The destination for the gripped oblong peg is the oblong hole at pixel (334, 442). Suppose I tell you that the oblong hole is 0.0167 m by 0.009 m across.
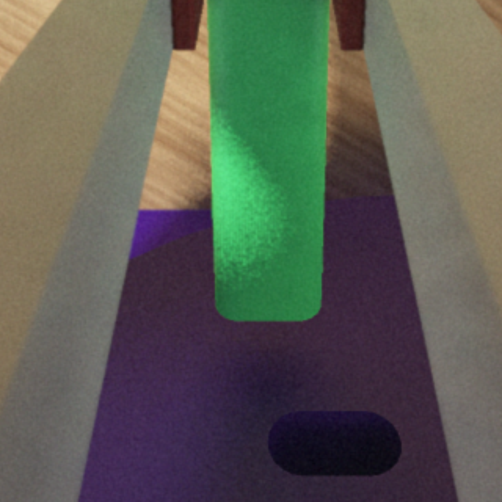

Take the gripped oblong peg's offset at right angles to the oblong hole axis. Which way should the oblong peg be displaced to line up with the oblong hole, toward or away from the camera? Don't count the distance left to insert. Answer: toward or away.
toward

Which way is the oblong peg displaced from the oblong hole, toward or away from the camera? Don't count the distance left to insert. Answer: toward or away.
away

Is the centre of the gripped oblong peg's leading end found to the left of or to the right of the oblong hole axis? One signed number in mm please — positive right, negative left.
-9

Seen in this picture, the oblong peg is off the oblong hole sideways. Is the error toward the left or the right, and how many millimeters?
Toward the left, 9 mm

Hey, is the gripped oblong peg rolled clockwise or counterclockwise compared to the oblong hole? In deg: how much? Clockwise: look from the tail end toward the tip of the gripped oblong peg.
0°
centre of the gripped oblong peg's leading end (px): [268, 301]
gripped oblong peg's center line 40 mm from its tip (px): [268, 43]
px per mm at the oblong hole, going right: 8.0
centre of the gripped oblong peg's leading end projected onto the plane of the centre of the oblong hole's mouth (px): [268, 344]
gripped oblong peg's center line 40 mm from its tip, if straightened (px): [268, 43]
